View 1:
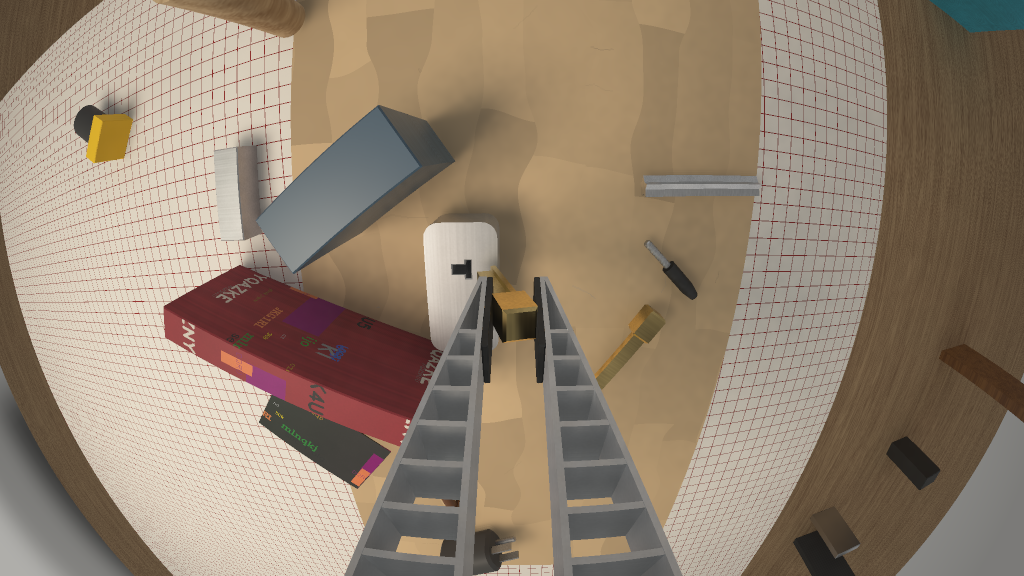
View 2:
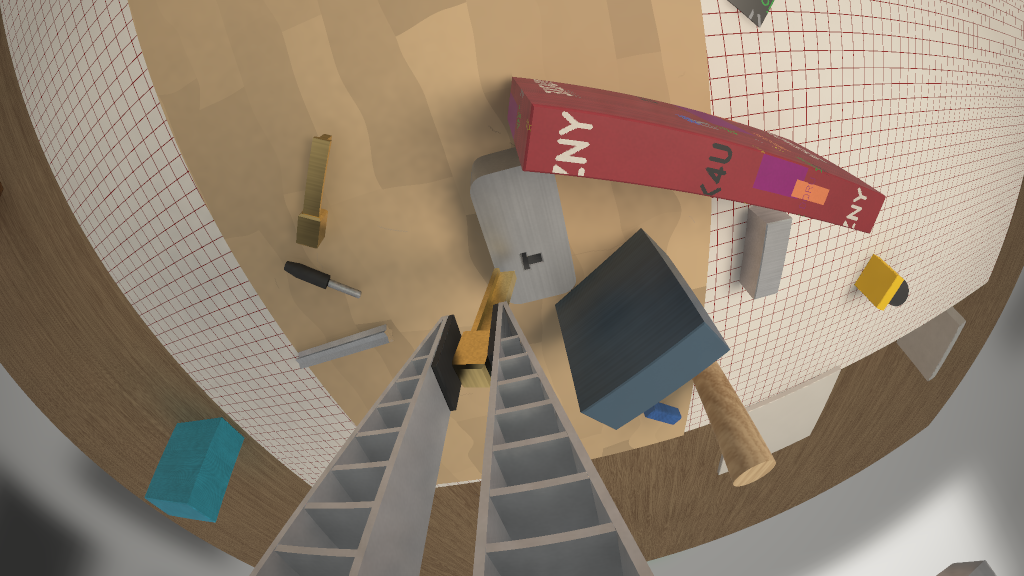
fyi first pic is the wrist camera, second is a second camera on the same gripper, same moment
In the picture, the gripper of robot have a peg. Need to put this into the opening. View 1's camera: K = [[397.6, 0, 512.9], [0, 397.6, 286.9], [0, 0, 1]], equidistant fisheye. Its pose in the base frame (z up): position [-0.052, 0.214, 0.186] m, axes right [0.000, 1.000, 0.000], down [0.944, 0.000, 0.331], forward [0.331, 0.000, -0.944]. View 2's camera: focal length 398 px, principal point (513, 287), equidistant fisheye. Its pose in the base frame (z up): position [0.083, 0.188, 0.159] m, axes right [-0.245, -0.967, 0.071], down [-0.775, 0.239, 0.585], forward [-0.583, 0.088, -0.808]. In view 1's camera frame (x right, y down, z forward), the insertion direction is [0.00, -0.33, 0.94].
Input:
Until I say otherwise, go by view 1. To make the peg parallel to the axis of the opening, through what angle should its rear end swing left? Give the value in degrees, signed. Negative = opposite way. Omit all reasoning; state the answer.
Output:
14
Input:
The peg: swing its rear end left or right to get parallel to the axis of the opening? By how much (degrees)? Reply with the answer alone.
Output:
Left, 14°
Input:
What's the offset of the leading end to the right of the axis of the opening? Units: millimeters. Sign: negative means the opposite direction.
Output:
11
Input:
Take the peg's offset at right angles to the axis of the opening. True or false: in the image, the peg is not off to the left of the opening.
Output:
True
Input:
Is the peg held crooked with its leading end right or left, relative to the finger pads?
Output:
Left
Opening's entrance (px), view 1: (461, 269)
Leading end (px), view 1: (486, 275)
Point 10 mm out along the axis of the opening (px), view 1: (458, 276)
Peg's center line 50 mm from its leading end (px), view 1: (520, 325)
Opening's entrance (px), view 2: (532, 260)
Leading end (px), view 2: (506, 275)
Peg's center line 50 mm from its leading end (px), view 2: (472, 376)
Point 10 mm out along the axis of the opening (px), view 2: (534, 274)
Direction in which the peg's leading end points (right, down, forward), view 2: [0.19, -0.63, 0.76]
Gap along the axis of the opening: 7 mm
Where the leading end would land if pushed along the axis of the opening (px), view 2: (505, 266)
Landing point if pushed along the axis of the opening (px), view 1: (487, 270)
